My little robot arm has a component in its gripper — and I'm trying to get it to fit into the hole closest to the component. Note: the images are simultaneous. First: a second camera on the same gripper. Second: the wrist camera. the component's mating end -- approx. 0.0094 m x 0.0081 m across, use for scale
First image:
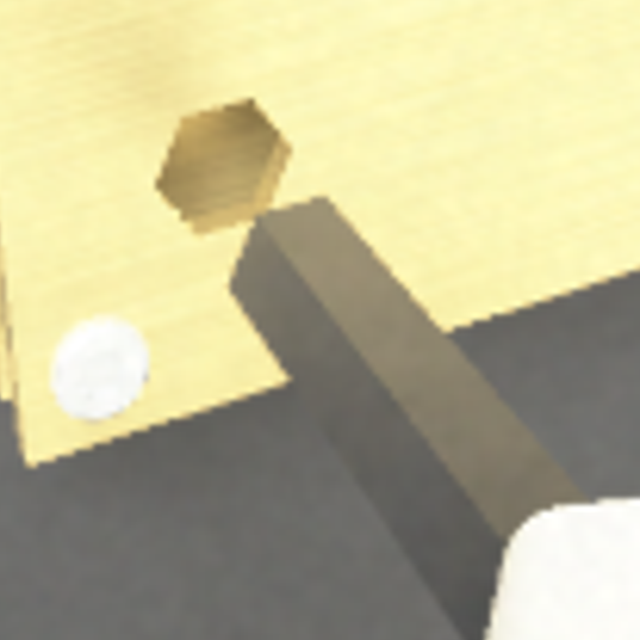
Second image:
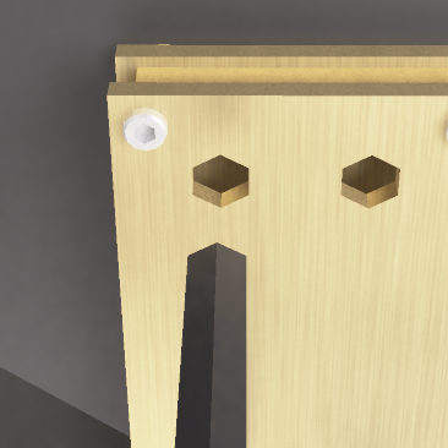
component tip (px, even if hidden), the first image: (295, 262)
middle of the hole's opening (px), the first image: (224, 167)
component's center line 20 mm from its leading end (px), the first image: (388, 384)
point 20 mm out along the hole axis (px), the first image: (298, 264)
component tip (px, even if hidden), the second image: (217, 266)
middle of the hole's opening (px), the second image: (220, 181)
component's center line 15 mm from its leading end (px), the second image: (214, 345)
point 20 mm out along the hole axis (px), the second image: (217, 269)
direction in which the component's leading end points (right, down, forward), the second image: [0.02, -0.47, 0.88]
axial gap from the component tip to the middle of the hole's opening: 19 mm
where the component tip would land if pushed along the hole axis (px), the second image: (220, 181)
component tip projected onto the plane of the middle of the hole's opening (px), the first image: (223, 168)
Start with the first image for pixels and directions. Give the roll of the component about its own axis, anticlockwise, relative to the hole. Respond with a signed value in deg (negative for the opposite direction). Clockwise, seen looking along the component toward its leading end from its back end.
0
